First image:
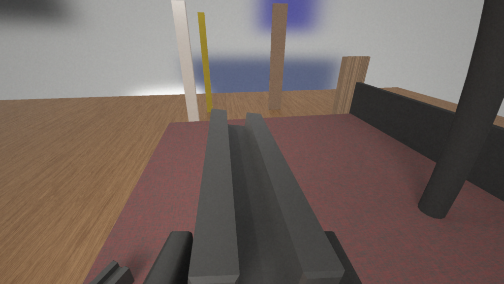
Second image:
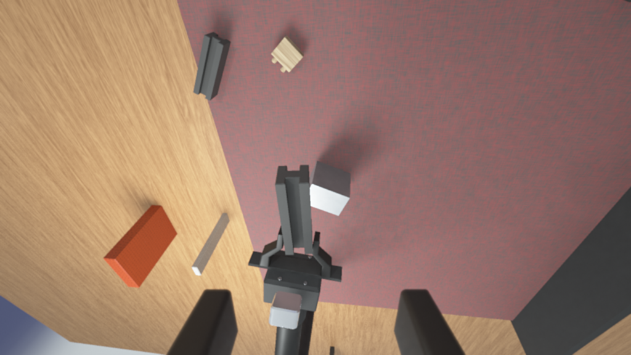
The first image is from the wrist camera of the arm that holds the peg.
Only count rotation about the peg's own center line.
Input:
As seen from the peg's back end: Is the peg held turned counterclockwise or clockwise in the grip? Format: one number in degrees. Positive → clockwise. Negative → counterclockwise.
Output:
9

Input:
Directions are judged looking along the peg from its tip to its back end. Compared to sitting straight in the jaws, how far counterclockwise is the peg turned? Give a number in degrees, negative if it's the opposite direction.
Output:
9
